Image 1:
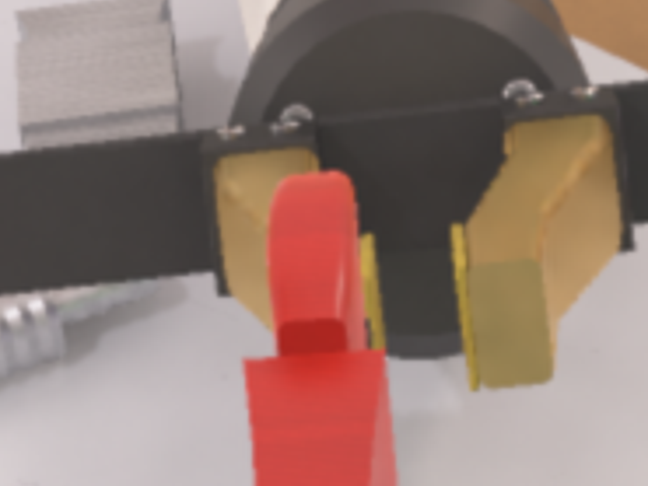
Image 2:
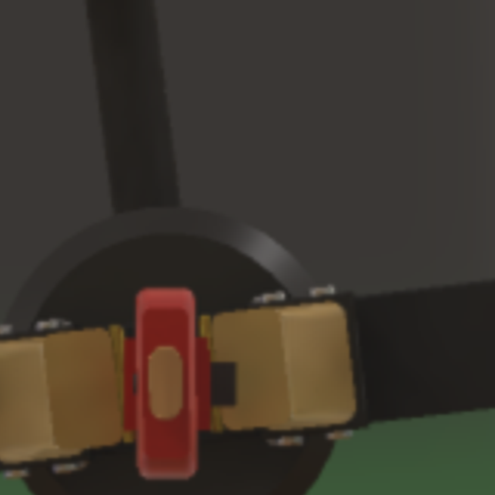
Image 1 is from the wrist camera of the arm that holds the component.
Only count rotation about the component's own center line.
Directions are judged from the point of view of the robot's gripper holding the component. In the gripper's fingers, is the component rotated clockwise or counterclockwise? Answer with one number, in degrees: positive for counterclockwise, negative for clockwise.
6
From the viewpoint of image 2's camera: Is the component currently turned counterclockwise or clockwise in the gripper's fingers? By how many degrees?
6 degrees clockwise
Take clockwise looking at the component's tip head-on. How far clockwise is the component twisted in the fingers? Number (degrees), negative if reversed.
6
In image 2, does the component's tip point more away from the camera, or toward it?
toward
